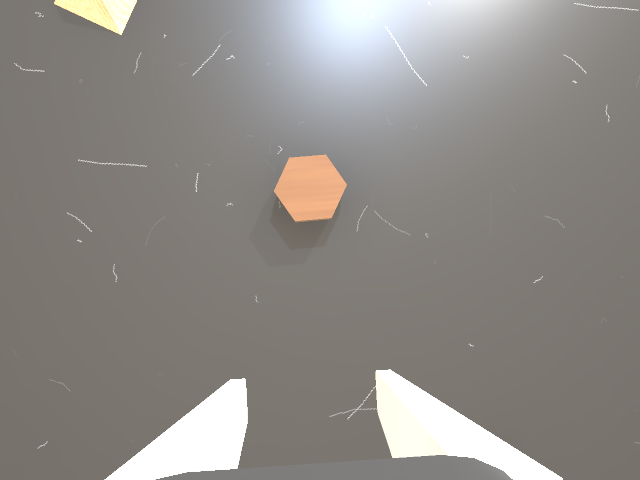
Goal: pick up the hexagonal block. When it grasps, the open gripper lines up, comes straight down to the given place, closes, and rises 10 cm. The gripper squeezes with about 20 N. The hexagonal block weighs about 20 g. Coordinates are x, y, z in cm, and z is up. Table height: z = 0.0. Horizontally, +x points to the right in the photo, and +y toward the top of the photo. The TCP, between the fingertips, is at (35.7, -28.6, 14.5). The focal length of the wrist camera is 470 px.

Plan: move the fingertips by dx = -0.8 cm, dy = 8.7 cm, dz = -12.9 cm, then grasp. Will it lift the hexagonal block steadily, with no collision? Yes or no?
No

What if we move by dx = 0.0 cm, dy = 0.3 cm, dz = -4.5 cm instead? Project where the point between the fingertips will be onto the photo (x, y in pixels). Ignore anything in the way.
(310, 354)

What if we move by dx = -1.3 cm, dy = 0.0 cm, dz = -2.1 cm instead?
(276, 377)

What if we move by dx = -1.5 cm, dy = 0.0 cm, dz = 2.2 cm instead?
(261, 420)

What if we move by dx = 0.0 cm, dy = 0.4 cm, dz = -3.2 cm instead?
(310, 358)
